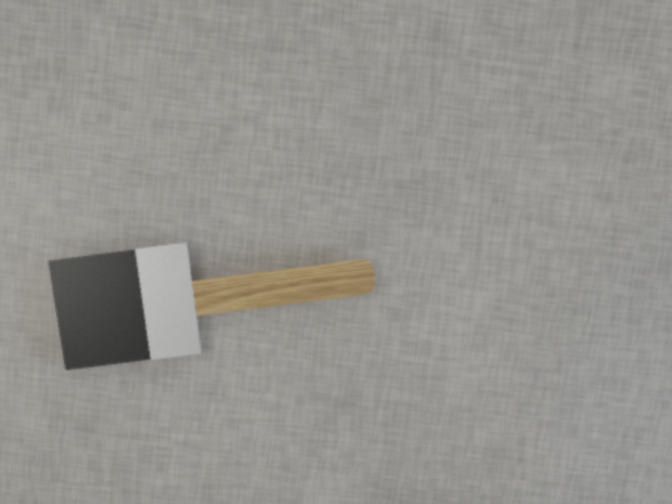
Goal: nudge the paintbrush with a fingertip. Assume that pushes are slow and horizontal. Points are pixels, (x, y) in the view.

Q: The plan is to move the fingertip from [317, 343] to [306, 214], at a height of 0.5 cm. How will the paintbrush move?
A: It slides, and turns counterclockwise by about 30° (seen from above).
